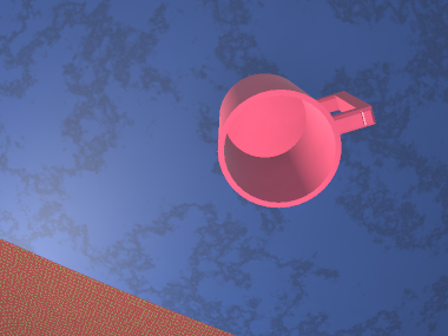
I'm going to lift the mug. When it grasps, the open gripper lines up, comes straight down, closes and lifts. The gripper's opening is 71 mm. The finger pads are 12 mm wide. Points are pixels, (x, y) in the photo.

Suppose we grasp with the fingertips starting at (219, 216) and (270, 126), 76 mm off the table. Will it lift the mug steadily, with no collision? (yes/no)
yes
